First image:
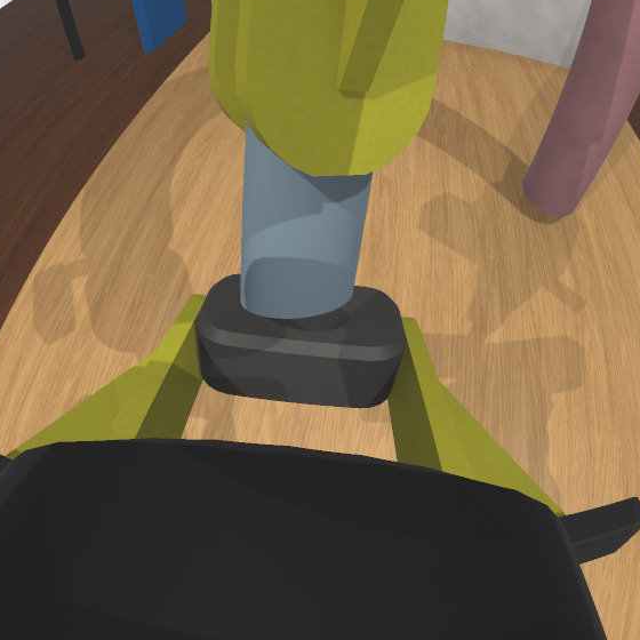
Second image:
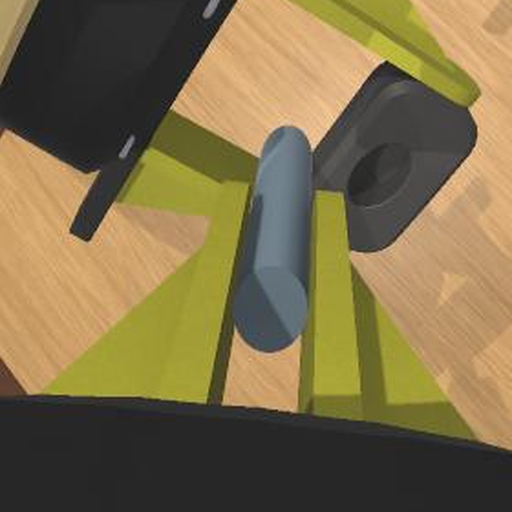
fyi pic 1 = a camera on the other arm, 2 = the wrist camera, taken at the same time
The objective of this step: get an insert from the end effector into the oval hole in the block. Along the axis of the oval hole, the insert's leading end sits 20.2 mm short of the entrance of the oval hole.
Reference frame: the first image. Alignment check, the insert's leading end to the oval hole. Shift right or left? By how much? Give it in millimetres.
Right, 1.6 mm
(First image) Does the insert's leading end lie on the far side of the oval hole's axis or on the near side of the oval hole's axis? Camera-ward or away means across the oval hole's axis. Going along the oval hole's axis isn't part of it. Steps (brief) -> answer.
The first image: tip at x=298, y=295, oval hole at x=306, y=312
The second image: tip at x=286, y=163, oval hole at x=379, y=176
Let g be the gap along the axis, d the offset away from the first image's camera, and s the offset to the right in the first image
s ≈ -1.6 mm
In the first image it looks 2.1 mm out along the axis: 0.81 g + 0.59 d + 0.01 s = 2.1
In the second image it looks -16.3 mm across the axis (right is positive): 0.72 d - 0.69 s = -16.3
Solving: g = 20.2 mm, d = -24.2 mm
Final answer: Near side
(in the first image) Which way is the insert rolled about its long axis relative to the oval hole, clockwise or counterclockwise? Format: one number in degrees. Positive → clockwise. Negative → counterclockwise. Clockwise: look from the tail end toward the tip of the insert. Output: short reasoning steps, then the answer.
Across its tip, its midline runs from x=242, y=304 to x=349, y=286
Matched to the oval hole, that would run from x=241, y=288 to x=356, y=301
So it's rolled about 27° counterclockwise
Final answer: -27
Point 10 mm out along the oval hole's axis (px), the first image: x=311, y=271
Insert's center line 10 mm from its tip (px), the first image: x=305, y=225
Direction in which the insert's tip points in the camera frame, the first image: [-0.11, 0.91, 0.41]
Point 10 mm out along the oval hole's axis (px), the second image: x=383, y=201
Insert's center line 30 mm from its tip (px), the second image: x=274, y=266
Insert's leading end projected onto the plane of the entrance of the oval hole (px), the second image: x=291, y=116
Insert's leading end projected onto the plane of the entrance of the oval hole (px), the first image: x=288, y=397
